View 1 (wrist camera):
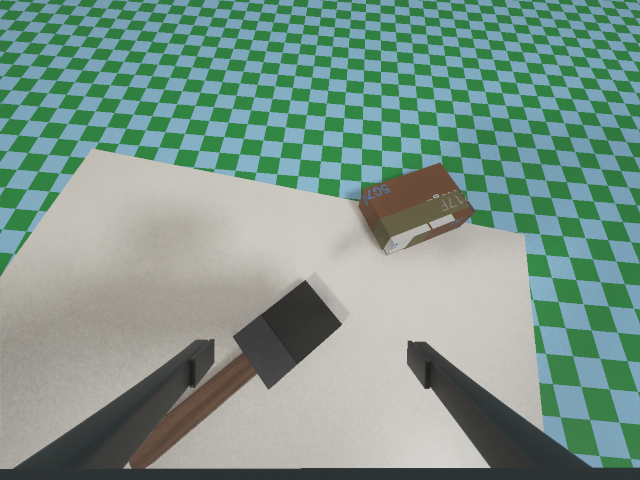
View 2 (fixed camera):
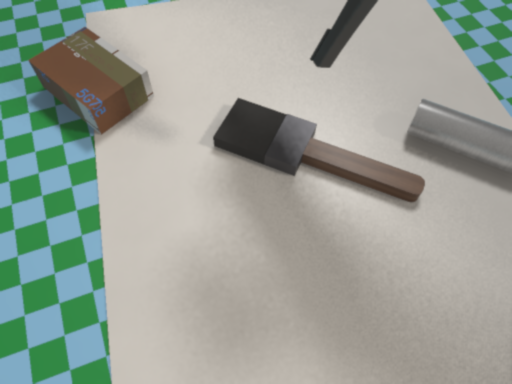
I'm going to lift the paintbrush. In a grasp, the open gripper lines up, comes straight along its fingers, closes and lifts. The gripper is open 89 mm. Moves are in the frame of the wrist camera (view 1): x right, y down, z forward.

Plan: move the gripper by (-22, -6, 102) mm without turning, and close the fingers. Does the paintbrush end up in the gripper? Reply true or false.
false
